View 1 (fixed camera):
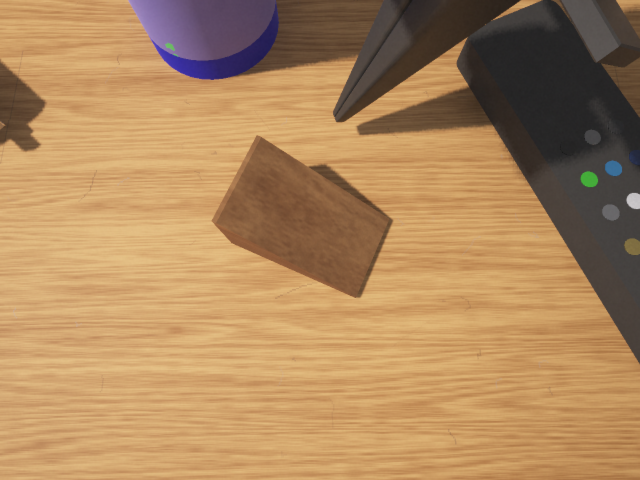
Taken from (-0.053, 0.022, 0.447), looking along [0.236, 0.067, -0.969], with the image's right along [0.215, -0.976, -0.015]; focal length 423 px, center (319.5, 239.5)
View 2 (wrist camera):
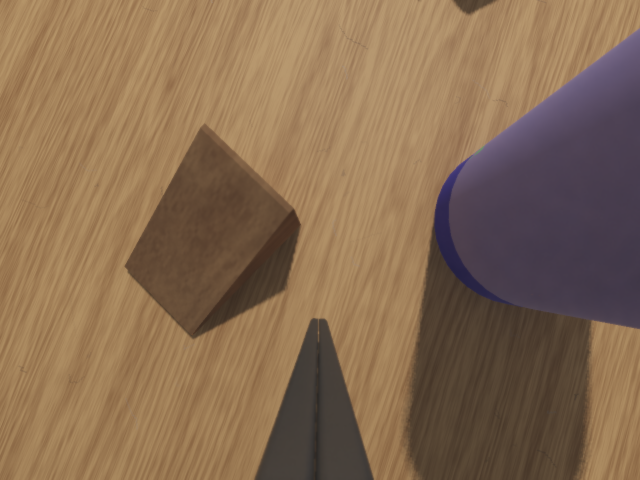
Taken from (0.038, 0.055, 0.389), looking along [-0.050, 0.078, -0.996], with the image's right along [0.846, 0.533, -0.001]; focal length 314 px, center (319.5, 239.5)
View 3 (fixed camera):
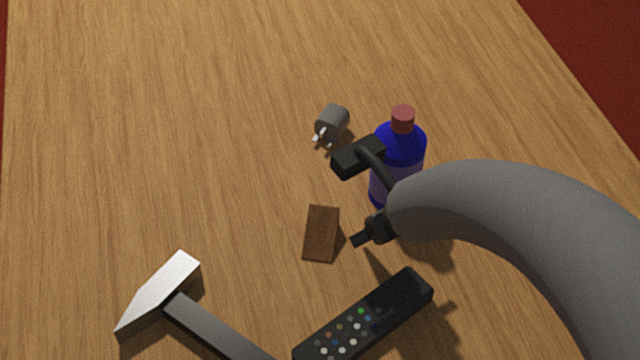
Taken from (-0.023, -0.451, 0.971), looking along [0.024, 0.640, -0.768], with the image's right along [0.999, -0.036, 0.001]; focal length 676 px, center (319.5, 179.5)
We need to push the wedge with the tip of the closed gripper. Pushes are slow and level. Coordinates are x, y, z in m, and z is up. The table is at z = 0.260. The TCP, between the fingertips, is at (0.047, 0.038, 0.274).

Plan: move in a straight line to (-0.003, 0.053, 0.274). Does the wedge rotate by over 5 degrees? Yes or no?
Yes

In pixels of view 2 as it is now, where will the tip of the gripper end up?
(226, 213)

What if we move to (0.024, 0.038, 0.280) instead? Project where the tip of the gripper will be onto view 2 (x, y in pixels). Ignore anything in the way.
(260, 288)
